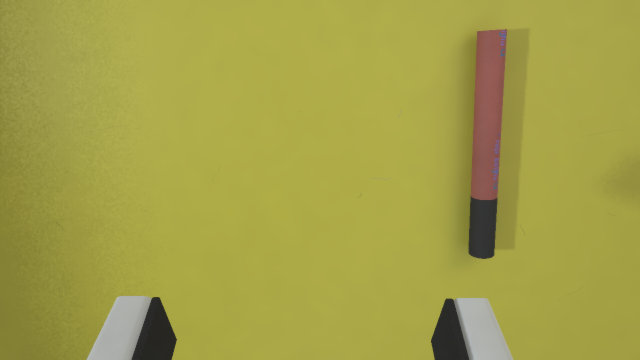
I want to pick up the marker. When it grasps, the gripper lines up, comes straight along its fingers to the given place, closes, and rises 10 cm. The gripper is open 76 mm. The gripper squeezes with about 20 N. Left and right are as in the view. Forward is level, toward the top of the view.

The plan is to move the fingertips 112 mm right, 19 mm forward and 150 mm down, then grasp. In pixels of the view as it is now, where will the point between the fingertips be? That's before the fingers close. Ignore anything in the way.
[497, 145]

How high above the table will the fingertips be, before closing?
13 mm

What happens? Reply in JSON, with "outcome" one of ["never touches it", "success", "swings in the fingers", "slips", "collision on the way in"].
{"outcome": "success"}
